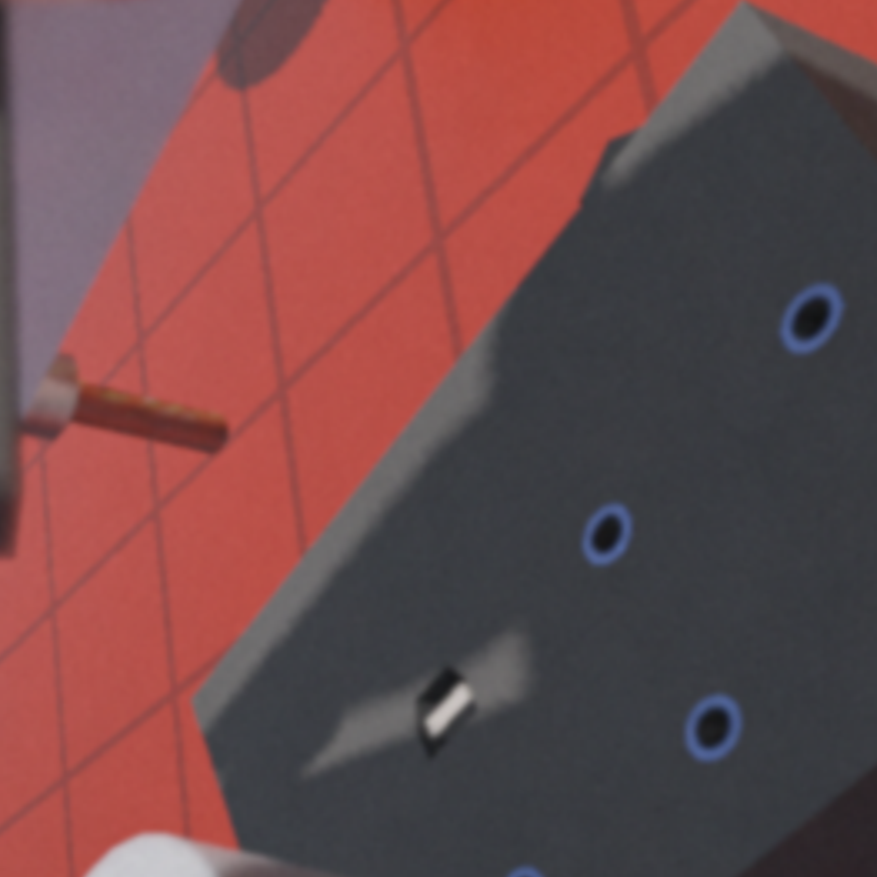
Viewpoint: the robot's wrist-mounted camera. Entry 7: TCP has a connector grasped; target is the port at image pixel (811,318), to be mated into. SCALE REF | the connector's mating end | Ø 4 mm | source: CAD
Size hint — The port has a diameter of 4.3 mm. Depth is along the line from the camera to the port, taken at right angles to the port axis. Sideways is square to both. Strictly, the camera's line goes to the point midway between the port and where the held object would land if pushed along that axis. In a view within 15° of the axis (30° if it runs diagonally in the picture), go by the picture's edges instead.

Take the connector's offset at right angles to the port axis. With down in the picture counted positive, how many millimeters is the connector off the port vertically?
26 mm
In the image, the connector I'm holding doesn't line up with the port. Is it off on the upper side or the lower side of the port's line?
lower
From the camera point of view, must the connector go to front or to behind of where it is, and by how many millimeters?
To front, 27 mm
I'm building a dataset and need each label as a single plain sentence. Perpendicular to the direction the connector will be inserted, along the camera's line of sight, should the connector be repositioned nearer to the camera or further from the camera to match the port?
It should be repositioned nearer to the camera.
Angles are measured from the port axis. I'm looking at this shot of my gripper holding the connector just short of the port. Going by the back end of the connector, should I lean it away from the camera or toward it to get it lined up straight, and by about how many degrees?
Toward the camera, 3°
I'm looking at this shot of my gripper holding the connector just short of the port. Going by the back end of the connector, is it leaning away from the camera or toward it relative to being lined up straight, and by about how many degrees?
Away from the camera, 3°
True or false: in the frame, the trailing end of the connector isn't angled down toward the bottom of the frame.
False
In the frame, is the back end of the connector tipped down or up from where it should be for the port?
down
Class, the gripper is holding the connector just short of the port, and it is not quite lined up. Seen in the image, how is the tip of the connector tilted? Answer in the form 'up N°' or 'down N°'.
up 3°
